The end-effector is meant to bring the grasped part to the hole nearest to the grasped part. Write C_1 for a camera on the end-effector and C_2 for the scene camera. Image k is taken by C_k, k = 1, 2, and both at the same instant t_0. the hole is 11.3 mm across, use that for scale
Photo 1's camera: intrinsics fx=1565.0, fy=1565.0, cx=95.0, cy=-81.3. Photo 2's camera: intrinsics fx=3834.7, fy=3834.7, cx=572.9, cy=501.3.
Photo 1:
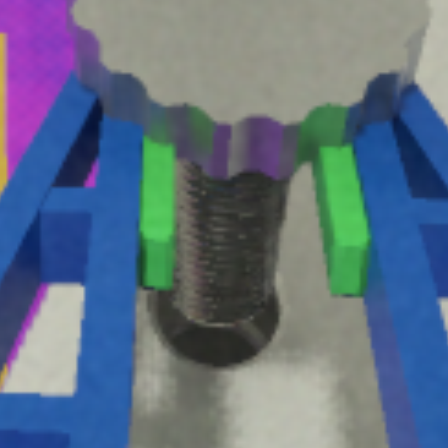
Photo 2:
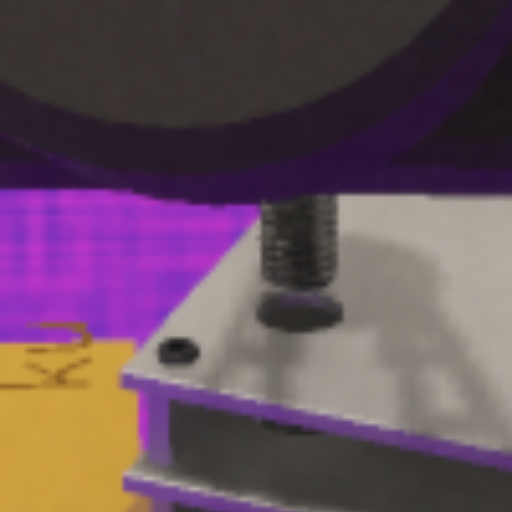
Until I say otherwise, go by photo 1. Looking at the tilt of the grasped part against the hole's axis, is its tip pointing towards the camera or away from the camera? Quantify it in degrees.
0 degrees
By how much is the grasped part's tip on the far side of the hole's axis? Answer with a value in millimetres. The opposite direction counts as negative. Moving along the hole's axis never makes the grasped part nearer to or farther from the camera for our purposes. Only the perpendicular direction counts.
0.6
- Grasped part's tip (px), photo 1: (218, 277)
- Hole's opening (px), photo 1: (218, 303)
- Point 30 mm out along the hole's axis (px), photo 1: (235, 132)
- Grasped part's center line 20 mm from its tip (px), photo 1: (229, 164)
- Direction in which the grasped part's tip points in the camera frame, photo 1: [0.02, 0.62, 0.79]
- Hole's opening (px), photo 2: (300, 307)
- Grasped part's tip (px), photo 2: (299, 277)
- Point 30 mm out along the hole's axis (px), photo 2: (298, 95)
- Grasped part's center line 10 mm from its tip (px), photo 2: (298, 207)
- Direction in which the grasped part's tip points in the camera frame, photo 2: [-0.03, 0.85, 0.53]
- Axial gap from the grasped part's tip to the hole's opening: 4.1 mm
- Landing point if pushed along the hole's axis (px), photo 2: (299, 305)
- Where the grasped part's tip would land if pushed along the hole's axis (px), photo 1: (216, 297)
